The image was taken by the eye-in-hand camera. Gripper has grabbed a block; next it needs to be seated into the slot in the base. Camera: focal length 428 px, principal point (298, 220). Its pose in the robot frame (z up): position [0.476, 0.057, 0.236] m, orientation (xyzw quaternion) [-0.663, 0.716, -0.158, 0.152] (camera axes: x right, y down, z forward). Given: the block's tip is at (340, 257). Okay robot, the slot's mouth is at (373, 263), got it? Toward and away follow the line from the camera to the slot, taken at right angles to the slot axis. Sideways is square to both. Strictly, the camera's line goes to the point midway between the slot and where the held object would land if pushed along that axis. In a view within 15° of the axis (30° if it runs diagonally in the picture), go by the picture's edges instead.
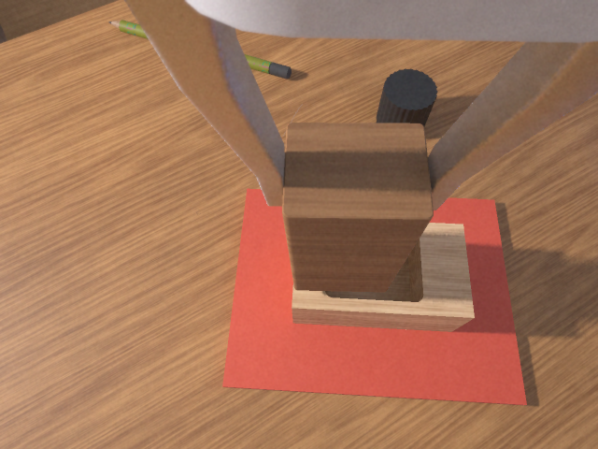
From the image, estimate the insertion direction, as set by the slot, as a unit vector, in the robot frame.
[0.00, 0.00, -1.00]
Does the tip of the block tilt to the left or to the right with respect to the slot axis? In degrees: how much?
Right, 1 degree
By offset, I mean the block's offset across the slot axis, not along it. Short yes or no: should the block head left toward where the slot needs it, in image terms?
No
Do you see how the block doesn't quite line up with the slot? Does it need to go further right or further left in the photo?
It needs to go further right.
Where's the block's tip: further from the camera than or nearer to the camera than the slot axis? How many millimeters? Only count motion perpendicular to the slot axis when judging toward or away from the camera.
Nearer, 6.0 mm
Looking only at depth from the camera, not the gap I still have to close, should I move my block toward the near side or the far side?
Toward the far side.
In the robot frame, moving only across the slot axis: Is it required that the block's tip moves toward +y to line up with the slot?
No
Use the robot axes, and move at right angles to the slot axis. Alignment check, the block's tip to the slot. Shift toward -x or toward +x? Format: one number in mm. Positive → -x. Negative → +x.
1.2
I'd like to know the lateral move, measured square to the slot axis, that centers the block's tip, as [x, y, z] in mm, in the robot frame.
[-1.2, -16.8, 0.0]
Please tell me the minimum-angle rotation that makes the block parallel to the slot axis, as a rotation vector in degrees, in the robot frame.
[1, 1, 0]
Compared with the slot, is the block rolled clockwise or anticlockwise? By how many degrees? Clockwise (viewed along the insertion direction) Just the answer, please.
Anticlockwise, 1 degree
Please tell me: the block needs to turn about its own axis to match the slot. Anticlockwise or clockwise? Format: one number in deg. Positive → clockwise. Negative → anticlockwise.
1
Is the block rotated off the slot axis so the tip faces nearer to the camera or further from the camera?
Further
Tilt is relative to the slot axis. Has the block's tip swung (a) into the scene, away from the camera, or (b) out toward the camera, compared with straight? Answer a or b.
a
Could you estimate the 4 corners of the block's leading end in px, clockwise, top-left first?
(297, 226), (383, 227), (386, 291), (294, 289)
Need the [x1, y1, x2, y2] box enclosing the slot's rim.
[324, 227, 424, 302]
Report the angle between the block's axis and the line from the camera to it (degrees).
19 degrees
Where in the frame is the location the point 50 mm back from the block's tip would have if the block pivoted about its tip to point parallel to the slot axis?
(351, 209)
